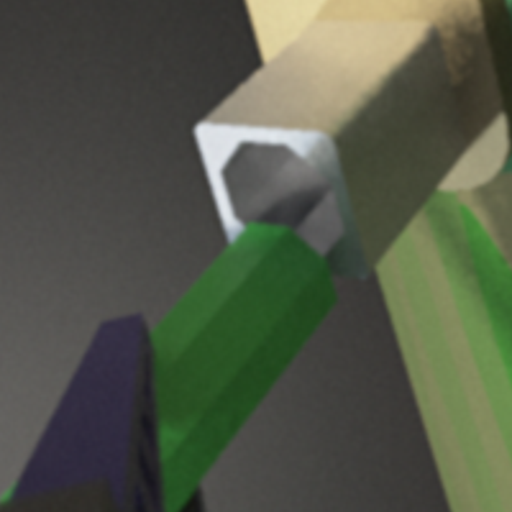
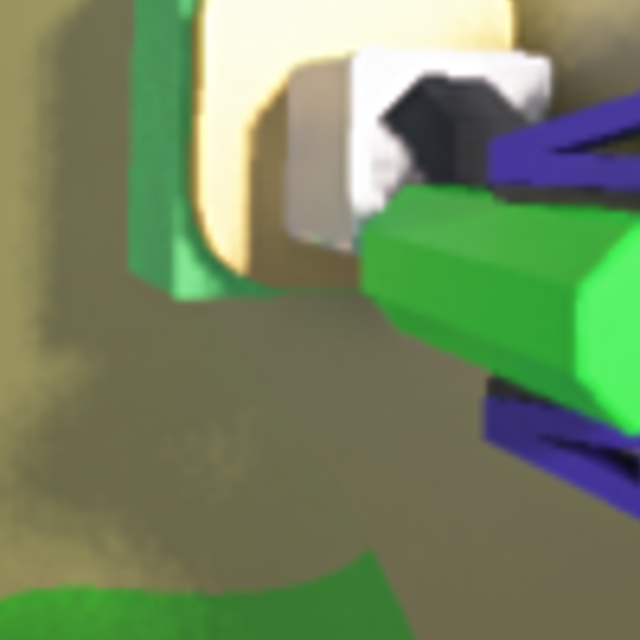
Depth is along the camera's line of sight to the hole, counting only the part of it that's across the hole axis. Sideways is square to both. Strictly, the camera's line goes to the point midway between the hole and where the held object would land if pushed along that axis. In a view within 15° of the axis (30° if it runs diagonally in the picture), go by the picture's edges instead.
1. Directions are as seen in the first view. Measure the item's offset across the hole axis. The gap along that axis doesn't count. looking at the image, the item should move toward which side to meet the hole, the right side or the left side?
the left side
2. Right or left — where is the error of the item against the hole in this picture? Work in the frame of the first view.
Right
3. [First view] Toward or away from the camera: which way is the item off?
Away from the camera
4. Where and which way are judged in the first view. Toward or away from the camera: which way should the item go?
Toward the camera
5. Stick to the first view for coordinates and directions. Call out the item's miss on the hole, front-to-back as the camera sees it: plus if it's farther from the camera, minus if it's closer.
+7.2 mm
